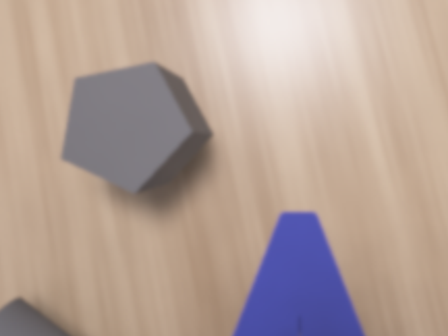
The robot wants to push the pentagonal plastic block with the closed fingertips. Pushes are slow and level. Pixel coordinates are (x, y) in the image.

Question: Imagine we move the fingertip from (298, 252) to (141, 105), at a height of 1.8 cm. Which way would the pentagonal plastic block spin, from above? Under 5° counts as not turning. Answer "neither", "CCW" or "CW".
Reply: CCW
